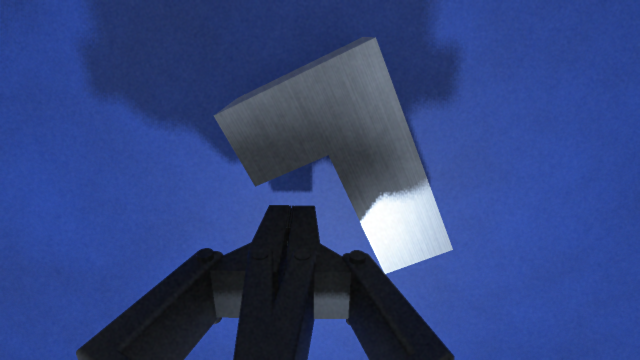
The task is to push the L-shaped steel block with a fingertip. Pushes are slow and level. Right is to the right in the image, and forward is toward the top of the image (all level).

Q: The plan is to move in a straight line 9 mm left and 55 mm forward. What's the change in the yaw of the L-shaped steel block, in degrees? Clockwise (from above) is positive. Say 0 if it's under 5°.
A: 44
